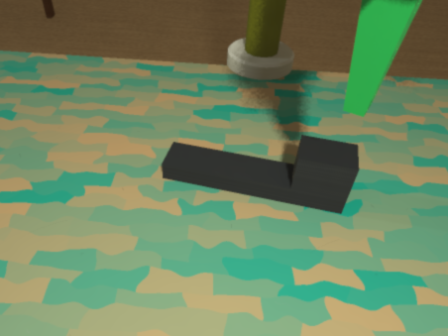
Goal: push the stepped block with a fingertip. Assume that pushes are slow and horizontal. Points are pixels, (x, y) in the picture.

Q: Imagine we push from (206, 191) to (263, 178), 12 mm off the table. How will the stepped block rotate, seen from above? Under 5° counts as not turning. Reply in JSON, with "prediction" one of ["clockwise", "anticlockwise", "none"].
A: {"prediction": "clockwise"}
